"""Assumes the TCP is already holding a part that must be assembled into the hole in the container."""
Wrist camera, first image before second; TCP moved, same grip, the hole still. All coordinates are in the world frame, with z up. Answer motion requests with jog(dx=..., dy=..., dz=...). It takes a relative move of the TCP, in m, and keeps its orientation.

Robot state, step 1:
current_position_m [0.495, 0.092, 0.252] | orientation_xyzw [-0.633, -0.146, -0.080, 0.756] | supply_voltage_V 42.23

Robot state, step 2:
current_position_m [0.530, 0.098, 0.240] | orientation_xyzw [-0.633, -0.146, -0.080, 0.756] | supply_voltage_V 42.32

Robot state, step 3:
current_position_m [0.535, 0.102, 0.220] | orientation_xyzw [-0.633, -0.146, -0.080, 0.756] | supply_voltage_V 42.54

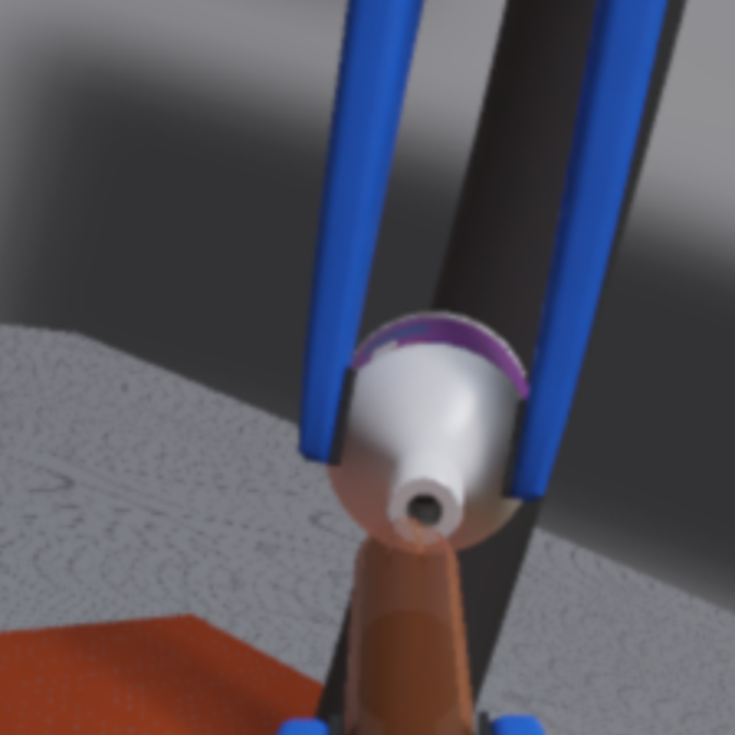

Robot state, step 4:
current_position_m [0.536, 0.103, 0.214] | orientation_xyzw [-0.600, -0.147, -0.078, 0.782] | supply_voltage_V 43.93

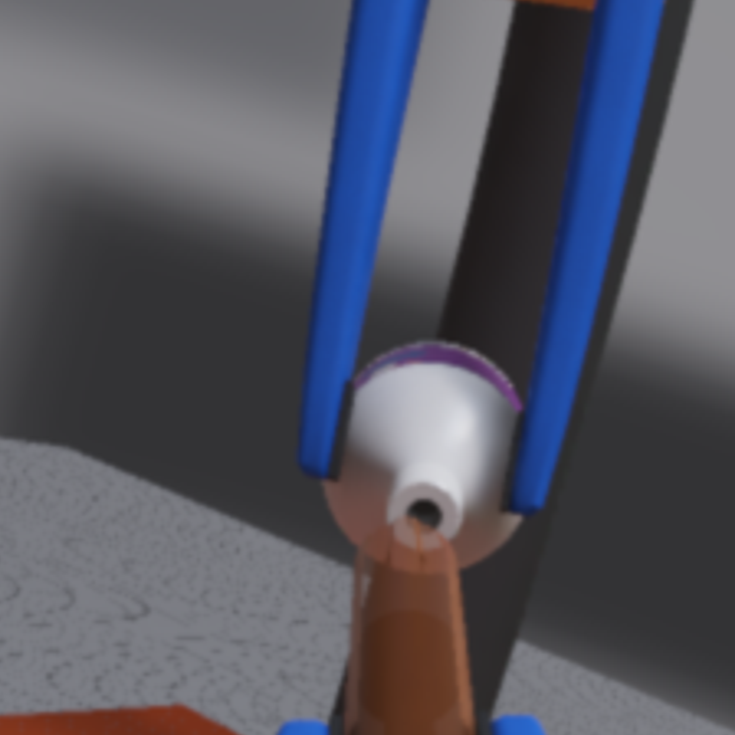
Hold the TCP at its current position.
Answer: jog(dx=0.000, dy=0.000, dz=0.000)

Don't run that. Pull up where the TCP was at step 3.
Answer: [0.535, 0.102, 0.220]
